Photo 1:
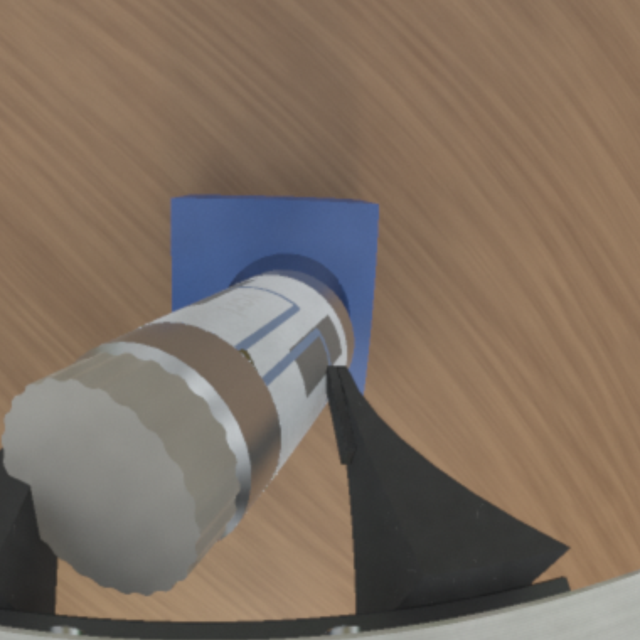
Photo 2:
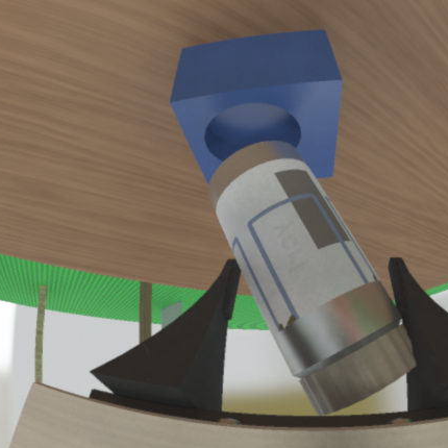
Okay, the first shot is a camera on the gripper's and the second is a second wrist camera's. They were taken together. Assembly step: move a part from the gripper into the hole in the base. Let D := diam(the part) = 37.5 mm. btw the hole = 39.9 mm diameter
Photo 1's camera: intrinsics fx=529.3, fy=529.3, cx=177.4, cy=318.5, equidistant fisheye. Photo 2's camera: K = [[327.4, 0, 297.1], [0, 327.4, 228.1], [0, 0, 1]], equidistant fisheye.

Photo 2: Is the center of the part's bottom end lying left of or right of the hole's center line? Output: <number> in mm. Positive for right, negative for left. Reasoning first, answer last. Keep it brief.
Leading end at (253, 174), hole at (252, 138)
Gap along the axis ≈ 18.3 mm
Pushed straight in, it lands at (251, 138)
Its miss has a component of 1.0 px left
Scale that way ≈ 2.44 px/mm
Offset = 1.0 / 2.44 = 0.4 mm
Answer: -0.4

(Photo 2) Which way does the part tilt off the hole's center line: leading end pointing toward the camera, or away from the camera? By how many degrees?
3° away

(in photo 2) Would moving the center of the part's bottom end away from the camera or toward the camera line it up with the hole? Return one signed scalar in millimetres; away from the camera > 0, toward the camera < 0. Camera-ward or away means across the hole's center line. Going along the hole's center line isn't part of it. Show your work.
Photo 2: leading end at (253, 174), hole at (252, 138)
Photo 1: leading end at (288, 336), hole at (285, 318)
Let g be the gap along the axis, d the offset away from photo 2's camera, and s the offset to the right in photo 2
s ≈ -0.4 mm
In photo 2 it looks 13.6 mm out along the axis: 0.75 g + 0.66 d = 13.6
In photo 1 it looks 5.1 mm out along the axis: 0.26 g - 0.93 d - 0.25 s = 5.1
Solving: g = 18.4 mm, d = -0.2 mm
Answer: 0.2

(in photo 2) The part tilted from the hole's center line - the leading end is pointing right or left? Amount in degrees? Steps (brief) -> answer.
Leading end at (253, 174)
50 mm back along its center line: (316, 290)
If it were straight, that would be at (262, 306)
The difference has a component of 54.8 px right
At about 3.16 px/mm, that's 54.8 / 3.16 = 17.3 mm
Its back end leans asin(17.3 / 50) = 20° that way, so its leading end points left
Answer: 20° left
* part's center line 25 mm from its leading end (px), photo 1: (253, 365)
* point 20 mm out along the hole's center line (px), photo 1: (287, 337)
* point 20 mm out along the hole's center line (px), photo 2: (254, 178)
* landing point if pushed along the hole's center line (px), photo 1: (286, 319)
